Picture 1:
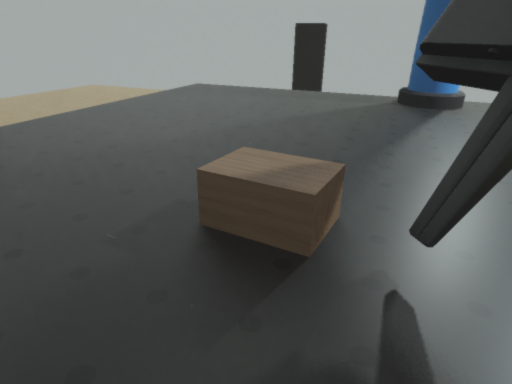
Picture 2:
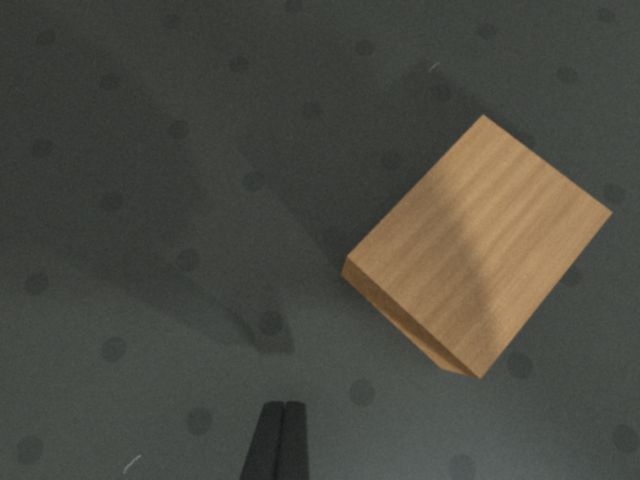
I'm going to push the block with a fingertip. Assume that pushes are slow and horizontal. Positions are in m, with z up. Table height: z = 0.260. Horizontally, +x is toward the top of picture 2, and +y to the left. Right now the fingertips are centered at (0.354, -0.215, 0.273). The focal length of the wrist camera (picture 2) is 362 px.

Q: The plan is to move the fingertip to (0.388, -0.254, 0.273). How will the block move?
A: It slides along with almost no turn.
